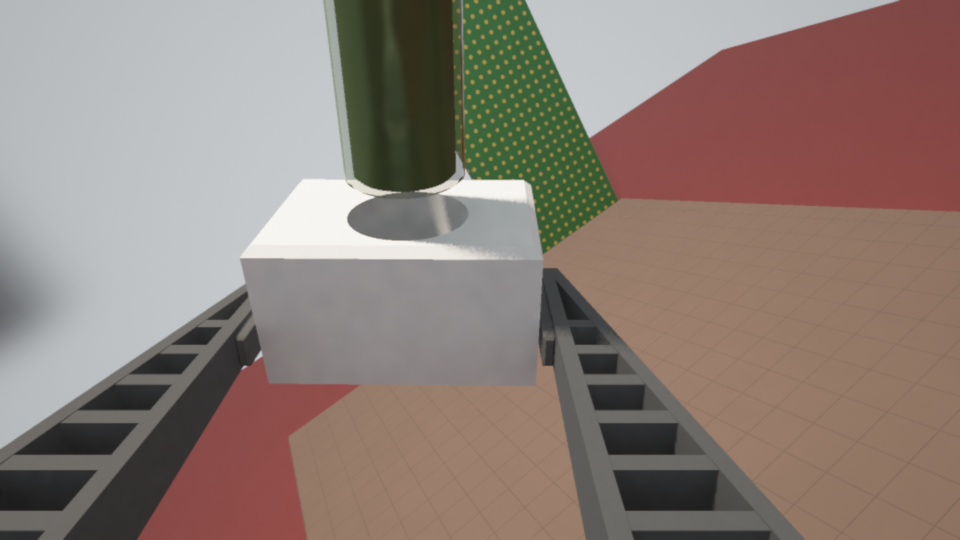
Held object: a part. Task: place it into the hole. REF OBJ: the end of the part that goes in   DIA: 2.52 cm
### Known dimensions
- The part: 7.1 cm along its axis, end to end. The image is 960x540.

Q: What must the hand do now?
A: It's lined up and straight, so push it straight in.
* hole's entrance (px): (408, 214)
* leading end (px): (405, 178)
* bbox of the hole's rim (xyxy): [346, 191, 468, 240]
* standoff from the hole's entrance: 8.2 mm
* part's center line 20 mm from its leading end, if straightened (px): (399, 81)
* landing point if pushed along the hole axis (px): (408, 214)
